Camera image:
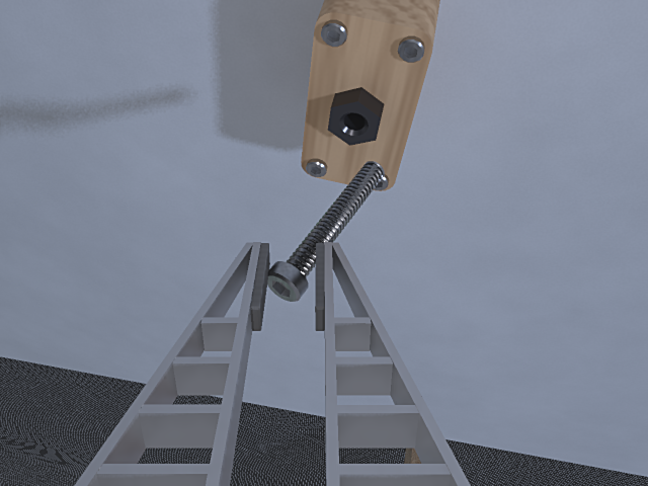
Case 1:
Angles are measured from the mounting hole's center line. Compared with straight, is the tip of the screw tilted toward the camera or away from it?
The tip is tilted 4° toward the camera.

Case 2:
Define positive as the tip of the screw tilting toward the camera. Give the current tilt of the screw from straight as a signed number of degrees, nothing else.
4

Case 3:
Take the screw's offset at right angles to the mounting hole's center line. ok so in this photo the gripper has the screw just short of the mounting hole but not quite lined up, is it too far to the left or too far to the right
too far to the right

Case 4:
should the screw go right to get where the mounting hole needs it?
no

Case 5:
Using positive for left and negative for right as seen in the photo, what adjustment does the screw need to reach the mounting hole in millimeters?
+8.3 mm

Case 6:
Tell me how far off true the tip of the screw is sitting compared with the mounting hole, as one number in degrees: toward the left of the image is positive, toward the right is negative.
-20°

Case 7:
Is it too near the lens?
Yes

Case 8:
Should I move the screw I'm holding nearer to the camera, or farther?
I should move it farther.

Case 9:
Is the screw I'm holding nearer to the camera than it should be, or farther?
It's nearer than it should be.
